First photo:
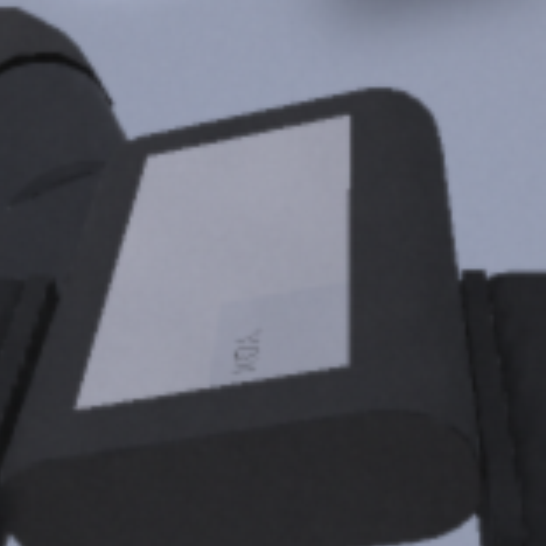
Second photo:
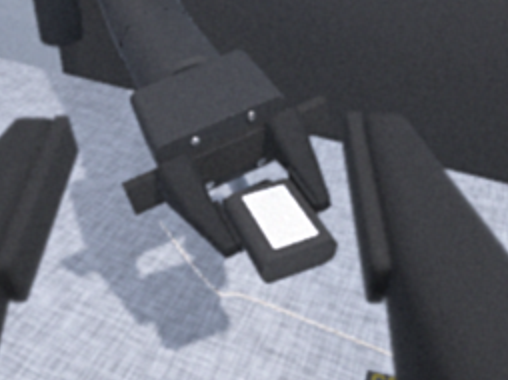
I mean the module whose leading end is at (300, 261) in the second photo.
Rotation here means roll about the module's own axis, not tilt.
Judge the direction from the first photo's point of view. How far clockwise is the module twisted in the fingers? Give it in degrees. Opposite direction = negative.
-13
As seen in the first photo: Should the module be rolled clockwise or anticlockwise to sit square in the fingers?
clockwise
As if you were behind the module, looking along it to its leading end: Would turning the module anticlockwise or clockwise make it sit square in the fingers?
clockwise
